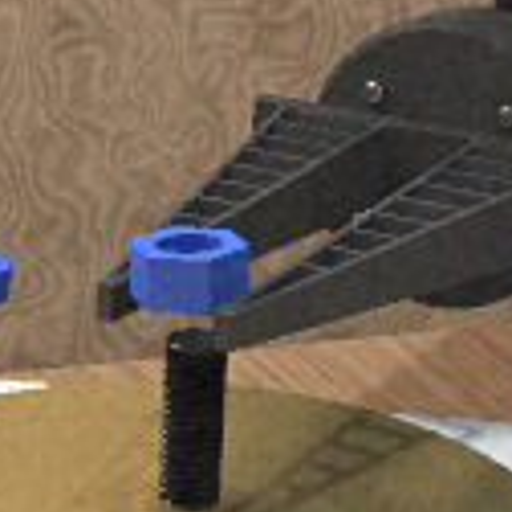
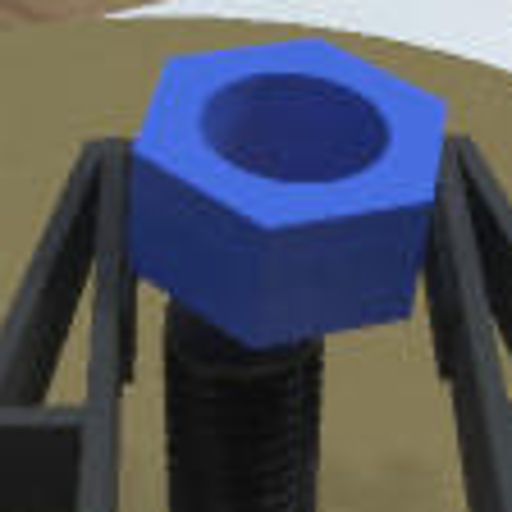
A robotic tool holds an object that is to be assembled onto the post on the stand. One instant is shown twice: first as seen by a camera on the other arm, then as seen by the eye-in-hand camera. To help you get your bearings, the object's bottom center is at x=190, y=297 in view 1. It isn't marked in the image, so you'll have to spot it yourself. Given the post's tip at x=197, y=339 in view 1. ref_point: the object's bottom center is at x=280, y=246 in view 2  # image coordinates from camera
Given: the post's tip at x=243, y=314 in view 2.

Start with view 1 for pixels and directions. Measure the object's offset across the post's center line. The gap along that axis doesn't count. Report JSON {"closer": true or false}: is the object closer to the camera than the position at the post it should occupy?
{"closer": false}

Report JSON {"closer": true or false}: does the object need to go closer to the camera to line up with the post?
{"closer": true}

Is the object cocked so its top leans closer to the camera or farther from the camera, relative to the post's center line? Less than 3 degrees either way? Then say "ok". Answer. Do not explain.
ok

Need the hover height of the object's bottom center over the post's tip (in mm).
7.1 mm

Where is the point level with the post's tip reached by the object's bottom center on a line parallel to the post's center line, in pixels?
x=188, y=334

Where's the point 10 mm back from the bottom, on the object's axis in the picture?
x=188, y=244

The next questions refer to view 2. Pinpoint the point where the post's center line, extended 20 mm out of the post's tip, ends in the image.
x=244, y=85

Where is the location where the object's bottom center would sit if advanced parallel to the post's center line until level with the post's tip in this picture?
x=278, y=322

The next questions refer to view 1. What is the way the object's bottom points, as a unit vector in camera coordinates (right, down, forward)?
[0.02, 0.97, 0.24]

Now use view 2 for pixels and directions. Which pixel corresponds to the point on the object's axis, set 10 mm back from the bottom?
x=294, y=128

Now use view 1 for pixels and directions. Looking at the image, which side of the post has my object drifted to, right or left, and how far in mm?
Left, 1.7 mm

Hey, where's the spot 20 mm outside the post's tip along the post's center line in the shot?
x=203, y=233
